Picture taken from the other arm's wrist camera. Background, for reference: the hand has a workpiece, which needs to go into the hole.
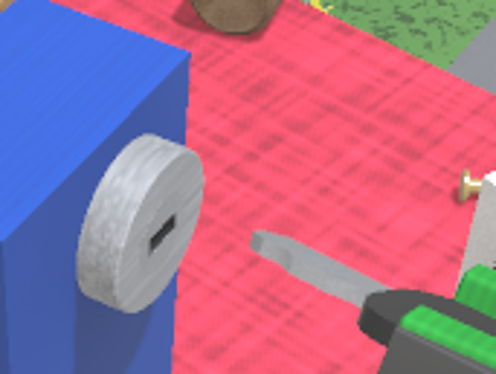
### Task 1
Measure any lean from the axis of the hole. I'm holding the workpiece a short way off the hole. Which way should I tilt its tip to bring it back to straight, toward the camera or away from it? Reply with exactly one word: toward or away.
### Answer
toward

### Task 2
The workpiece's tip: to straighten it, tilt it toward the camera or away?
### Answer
Toward, by 15°.

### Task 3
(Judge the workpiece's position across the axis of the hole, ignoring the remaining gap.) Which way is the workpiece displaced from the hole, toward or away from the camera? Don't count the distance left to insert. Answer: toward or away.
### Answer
away

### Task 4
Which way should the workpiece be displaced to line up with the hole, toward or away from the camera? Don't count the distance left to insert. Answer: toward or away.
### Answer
toward

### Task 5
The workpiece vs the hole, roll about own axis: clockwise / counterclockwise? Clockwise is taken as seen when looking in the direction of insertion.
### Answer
Clockwise

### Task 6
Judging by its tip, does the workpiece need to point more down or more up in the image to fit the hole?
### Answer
down
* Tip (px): (255, 238)
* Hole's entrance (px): (162, 233)
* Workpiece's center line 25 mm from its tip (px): (388, 305)
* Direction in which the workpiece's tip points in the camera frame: [-0.68, -0.47, 0.56]

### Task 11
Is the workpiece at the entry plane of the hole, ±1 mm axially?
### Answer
No
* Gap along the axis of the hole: 1.2 cm
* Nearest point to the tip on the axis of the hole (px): (232, 262)
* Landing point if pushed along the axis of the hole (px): (185, 210)
